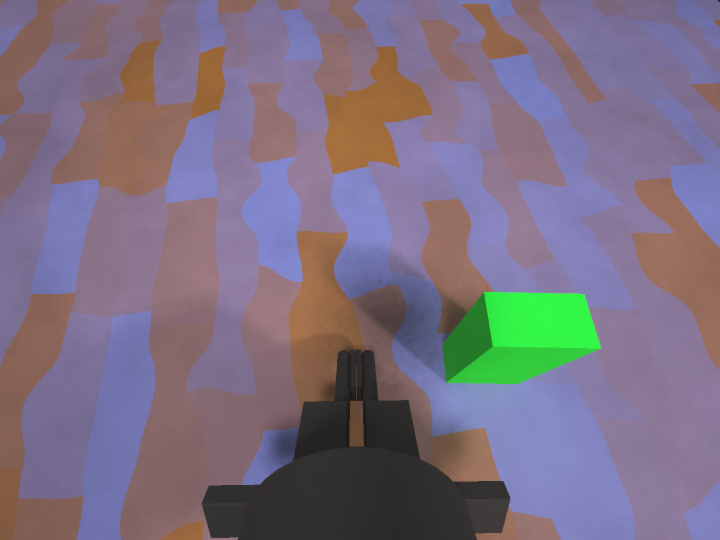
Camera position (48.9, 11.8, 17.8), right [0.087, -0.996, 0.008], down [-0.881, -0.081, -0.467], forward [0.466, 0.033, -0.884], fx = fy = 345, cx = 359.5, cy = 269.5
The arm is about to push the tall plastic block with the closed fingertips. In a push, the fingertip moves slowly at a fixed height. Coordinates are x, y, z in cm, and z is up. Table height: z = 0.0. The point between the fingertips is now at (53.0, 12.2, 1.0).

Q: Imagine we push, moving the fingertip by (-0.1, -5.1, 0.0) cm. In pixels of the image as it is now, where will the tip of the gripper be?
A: (462, 367)

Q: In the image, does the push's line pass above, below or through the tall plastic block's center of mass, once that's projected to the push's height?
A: Below it

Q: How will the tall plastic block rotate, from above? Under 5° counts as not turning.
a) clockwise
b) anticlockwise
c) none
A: b
